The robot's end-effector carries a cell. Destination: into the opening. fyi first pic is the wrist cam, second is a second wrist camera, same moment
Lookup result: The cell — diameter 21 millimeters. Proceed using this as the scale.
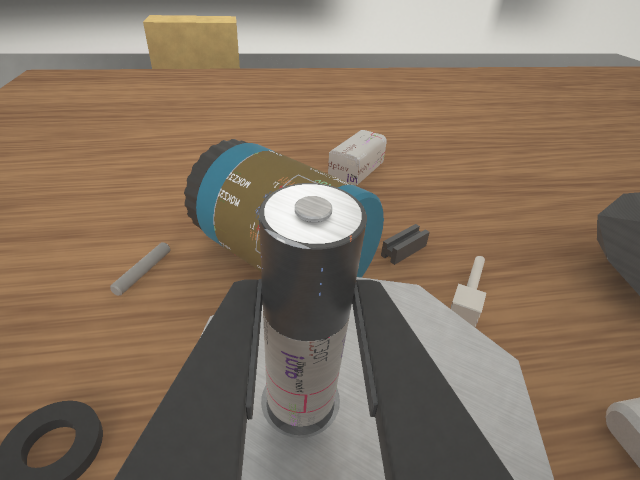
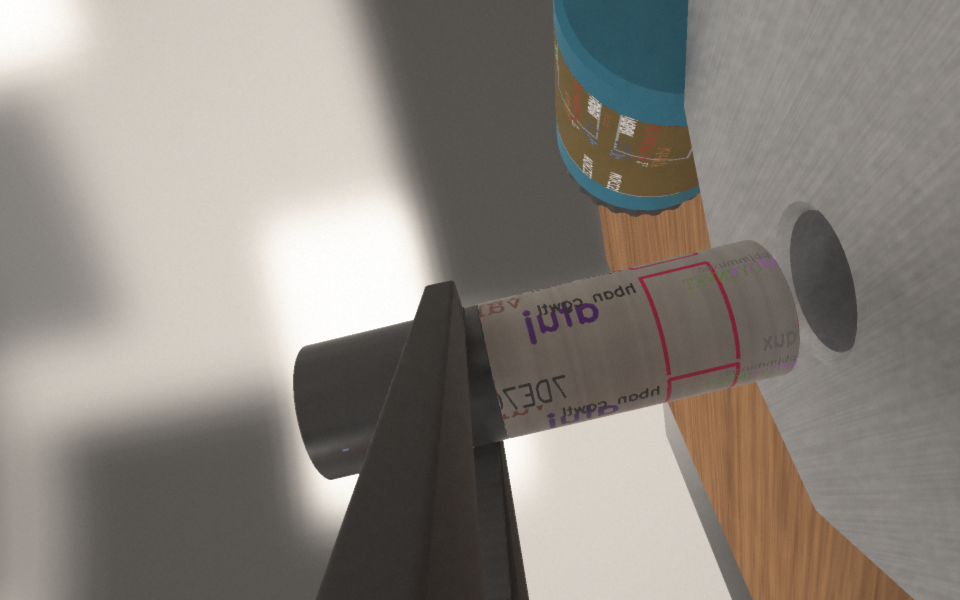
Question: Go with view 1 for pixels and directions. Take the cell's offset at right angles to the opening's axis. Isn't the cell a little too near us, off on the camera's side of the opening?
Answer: Yes
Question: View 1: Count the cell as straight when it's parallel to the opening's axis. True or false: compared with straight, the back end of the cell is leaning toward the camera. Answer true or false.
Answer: true
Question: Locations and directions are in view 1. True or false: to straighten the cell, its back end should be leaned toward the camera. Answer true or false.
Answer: false
